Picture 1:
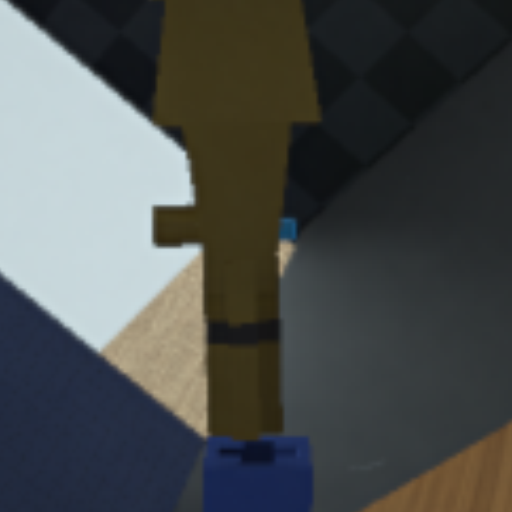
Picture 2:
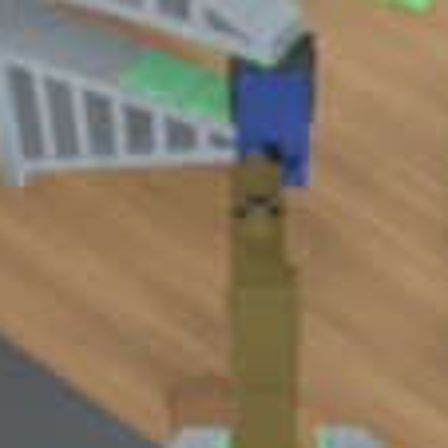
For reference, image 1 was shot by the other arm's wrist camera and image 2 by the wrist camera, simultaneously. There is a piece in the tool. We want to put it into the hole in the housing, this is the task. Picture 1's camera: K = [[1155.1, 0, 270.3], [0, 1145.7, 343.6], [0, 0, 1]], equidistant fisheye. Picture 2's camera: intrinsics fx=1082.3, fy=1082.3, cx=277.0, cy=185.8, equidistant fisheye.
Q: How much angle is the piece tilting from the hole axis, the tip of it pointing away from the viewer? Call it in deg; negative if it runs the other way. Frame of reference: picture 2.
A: +1

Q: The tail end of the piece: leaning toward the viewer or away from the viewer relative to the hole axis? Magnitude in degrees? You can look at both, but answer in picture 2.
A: toward, 1°

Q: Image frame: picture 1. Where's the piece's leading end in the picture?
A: (245, 432)

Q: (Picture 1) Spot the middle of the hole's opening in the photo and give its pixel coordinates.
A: (257, 451)

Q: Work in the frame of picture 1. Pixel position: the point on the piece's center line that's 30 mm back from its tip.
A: (236, 112)

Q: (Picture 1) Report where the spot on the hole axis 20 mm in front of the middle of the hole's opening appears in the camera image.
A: (257, 246)

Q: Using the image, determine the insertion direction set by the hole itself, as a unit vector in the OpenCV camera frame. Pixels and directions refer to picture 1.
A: [0.00, 0.98, 0.19]

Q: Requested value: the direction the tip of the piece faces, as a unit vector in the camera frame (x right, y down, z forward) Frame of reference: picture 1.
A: [0.03, 0.99, 0.16]

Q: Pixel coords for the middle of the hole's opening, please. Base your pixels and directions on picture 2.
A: (272, 162)

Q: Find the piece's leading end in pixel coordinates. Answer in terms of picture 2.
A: (255, 169)

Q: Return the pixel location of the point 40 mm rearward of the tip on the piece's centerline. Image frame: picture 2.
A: (265, 404)

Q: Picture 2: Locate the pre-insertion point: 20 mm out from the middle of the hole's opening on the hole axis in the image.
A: (273, 268)

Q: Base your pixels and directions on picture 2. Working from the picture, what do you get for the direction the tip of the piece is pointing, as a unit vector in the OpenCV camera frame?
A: [-0.04, -0.68, 0.73]

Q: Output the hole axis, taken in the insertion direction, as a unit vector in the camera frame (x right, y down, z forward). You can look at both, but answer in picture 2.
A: [-0.01, -0.70, 0.72]

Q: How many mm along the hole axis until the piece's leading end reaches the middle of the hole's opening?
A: 2.6 mm

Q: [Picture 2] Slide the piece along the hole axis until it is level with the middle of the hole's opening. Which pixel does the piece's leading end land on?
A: (255, 156)

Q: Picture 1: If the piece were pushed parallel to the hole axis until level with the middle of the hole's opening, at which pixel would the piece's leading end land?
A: (245, 458)

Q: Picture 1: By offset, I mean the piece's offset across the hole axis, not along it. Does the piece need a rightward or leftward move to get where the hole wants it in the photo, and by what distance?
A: Rightward, 1.1 mm

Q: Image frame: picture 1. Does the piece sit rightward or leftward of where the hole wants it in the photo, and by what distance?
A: Leftward, 1.1 mm
